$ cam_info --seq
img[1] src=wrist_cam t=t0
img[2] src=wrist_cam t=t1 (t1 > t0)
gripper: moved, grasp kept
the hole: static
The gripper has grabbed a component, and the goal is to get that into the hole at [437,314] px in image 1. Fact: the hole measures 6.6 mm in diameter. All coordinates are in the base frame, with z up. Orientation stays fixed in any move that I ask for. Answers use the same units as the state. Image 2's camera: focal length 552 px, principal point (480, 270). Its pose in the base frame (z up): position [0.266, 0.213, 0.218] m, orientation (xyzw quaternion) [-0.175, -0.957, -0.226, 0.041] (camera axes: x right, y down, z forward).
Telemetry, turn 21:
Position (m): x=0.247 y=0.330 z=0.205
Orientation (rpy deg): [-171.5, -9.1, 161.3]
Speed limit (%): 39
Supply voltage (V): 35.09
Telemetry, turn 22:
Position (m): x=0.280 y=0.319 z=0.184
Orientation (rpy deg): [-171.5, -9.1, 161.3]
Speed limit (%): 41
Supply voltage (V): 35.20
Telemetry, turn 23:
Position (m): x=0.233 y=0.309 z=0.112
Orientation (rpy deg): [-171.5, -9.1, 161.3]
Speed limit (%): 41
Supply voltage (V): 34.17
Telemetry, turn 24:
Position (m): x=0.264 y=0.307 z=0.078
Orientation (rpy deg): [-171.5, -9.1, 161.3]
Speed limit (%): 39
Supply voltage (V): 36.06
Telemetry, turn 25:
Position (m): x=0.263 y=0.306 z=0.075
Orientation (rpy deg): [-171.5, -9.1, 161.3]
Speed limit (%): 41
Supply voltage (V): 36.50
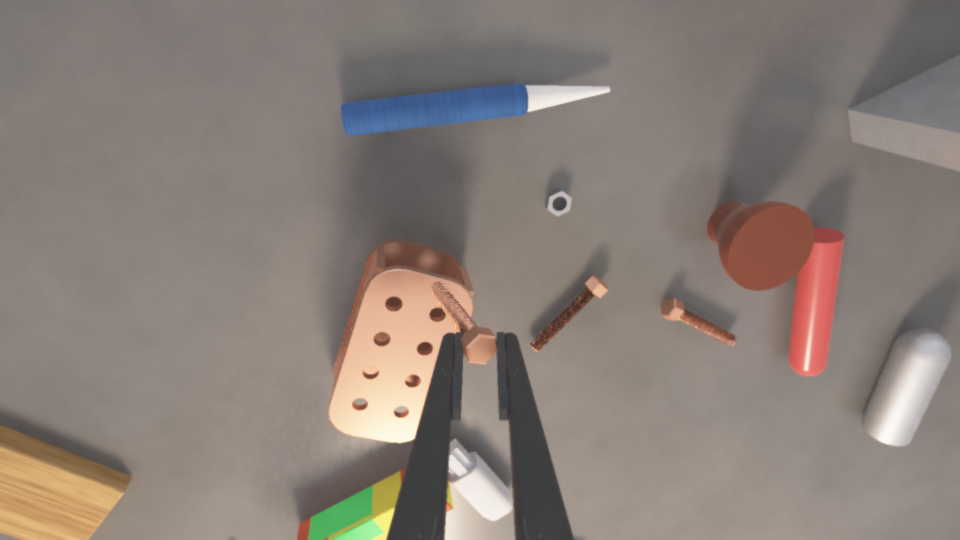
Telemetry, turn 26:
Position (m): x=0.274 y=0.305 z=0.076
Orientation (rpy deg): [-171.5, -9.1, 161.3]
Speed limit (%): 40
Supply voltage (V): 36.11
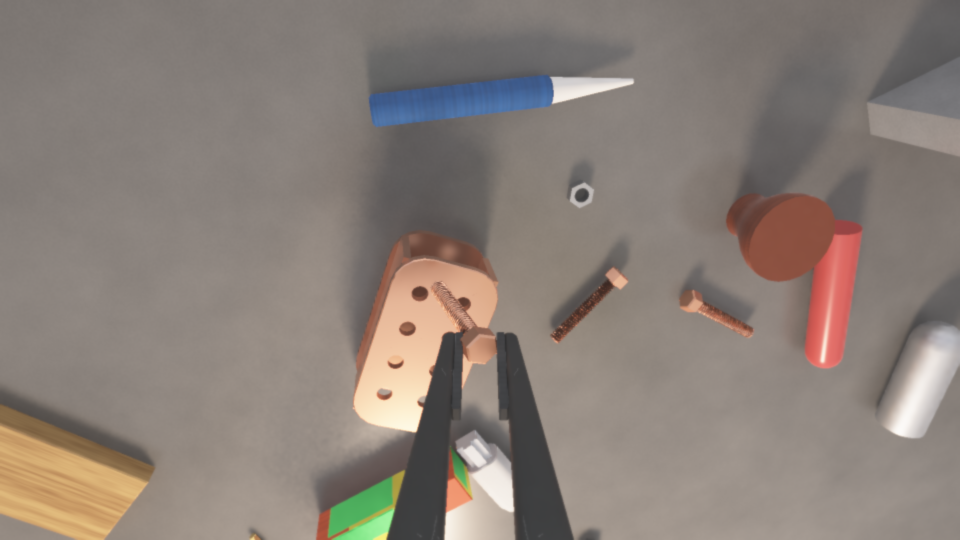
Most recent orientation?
[-171.5, -9.1, 161.3]
